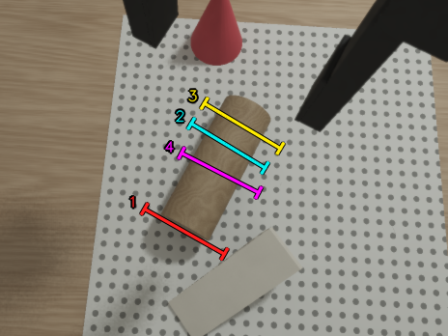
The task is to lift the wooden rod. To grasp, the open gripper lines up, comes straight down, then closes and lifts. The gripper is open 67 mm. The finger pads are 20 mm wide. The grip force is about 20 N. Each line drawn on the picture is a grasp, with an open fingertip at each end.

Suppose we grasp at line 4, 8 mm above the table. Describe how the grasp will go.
It's held firmly, and lifts cleanly.
